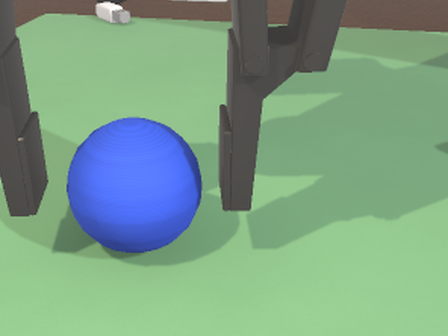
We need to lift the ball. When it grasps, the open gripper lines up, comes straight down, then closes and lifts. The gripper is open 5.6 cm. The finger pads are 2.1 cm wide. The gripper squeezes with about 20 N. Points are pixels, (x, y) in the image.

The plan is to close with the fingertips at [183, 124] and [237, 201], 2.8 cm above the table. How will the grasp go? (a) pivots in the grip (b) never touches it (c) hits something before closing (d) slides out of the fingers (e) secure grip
d
